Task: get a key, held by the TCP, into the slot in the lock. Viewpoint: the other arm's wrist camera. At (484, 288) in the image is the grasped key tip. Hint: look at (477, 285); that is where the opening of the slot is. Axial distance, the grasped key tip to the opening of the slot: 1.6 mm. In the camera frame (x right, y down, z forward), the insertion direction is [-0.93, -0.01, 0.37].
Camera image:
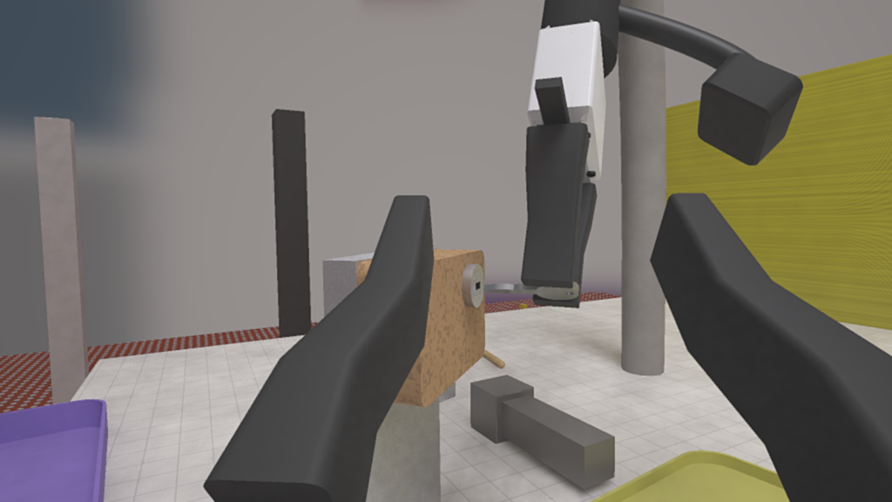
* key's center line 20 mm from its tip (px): (524, 288)
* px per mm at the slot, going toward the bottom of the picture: 2.1
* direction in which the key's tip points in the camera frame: [-0.93, 0.02, 0.35]
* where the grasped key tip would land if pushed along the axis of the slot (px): (481, 288)
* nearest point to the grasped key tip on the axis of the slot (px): (480, 286)
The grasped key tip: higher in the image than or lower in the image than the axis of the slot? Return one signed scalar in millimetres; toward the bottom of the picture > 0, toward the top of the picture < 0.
1
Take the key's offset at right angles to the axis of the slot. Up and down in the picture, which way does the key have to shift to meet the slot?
Up
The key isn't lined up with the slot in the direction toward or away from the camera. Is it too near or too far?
Too far
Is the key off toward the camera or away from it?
away
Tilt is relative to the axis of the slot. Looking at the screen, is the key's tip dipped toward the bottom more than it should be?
Yes
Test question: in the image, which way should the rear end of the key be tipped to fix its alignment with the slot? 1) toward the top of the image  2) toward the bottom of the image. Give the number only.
2
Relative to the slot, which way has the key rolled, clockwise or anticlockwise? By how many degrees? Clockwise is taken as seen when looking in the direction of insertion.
Can't tell exactly from this view: somewhere between 51° clockwise and 16° clockwise. A closer look or another angle would help.
